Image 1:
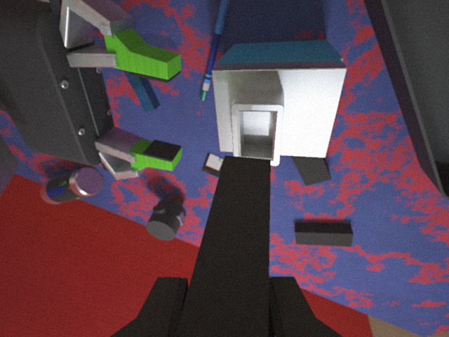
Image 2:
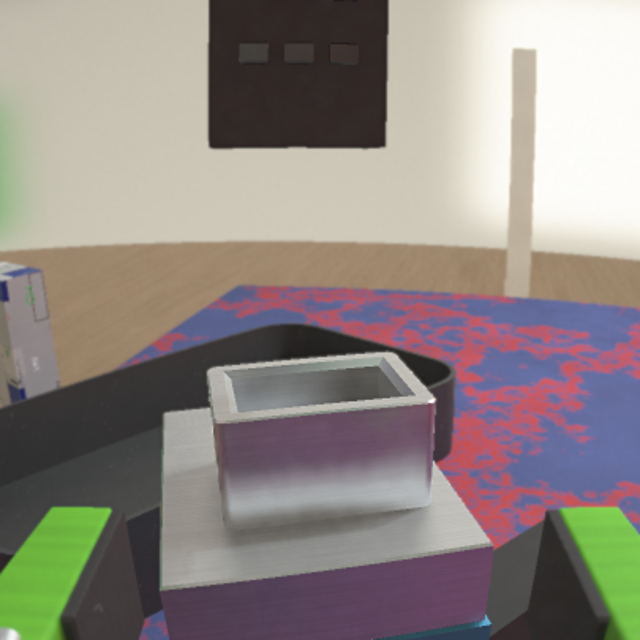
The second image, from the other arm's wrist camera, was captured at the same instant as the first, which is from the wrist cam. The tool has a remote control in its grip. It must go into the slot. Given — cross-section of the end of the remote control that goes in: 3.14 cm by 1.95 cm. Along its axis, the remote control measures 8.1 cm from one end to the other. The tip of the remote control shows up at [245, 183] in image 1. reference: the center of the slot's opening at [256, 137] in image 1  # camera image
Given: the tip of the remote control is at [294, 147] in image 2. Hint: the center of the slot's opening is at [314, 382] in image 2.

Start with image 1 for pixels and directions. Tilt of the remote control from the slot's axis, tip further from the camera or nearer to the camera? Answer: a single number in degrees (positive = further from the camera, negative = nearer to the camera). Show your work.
Tip at [245, 183]
50 mm back along its center line: [229, 298]
If it were straight, that would be at [222, 294]
The difference has a component of 2.4 px further from the camera
At about 1.36 px/mm, that's 2.4 / 1.36 = 1.8 mm
Its tail end leans asin(1.8 / 50) = 2° that way, so its tip points nearer to the camera
Final answer: -2

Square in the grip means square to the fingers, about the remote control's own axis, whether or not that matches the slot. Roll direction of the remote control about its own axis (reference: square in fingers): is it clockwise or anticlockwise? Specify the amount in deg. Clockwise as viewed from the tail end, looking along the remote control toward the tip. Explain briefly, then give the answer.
Across its tip, its midline runs from [225, 181] to [266, 185]
Square in the fingers, that would run from [225, 181] to [266, 186]
So it's rolled about 0°
Final answer: 0°

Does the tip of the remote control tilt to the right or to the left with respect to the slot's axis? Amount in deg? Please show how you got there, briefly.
Tip at [245, 183]
50 mm back along its center line: [229, 298]
If it were straight, that would be at [222, 294]
The difference has a component of 8.3 px to the right
At about 3.36 px/mm, that's 8.3 / 3.36 = 2.5 mm
Its tail end leans asin(2.5 / 50) = 3° that way, so its tip points to the left
Final answer: left, 3°

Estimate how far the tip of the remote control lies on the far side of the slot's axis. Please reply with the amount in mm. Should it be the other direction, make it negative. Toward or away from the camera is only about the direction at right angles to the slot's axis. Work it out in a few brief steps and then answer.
Image 1: tip at [245, 183], slot at [256, 137]
Image 2: tip at [294, 147], slot at [314, 382]
Let g be the gap along the axis, d the offset away from image 1's camera, and s the offset to the right in image 1
s ≈ -0.6 mm
In image 1 it looks 22.1 mm out along the axis: 0.5 g + 0.86 d = 22.1
In image 2 it looks 44.9 mm out along the axis: 0.94 g + 0.35 s = 44.9
Solving: g = 48.0 mm, d = -2.2 mm
Final answer: -2.2

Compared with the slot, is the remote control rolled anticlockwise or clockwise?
clockwise
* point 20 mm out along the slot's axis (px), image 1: [252, 154]
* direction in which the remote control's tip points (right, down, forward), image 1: [0.16, -0.65, 0.75]
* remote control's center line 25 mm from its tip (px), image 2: [295, 20]
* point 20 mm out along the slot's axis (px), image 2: [311, 288]
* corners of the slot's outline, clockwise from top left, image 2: [230, 372], [378, 359], [406, 393], [238, 409]
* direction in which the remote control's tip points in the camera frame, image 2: [-0.01, 0.92, 0.40]
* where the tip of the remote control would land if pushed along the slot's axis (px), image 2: [302, 383]
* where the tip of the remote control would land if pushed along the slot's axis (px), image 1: [256, 133]
